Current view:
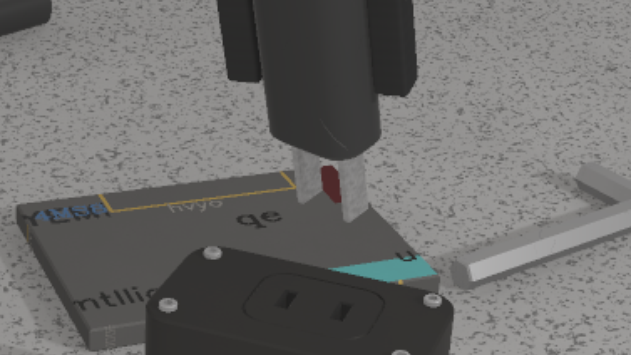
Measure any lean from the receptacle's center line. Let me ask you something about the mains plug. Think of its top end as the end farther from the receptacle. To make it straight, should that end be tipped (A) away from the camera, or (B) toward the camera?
A
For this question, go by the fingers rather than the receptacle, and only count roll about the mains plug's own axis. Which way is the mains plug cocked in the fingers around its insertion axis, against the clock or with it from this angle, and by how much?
With the clock, 22.0°
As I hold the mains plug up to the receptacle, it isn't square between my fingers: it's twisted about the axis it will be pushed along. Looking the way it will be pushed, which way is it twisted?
Clockwise
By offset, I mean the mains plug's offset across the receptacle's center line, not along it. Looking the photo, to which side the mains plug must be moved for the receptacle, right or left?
Left
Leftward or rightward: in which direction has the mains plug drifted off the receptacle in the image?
Rightward
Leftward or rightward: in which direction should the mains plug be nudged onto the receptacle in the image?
Leftward
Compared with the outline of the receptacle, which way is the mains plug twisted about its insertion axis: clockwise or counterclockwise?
It's twisted clockwise.
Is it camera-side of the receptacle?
Yes.
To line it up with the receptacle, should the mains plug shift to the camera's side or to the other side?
the other side
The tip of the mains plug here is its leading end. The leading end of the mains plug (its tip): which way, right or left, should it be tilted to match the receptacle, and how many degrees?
Left, 8.8°
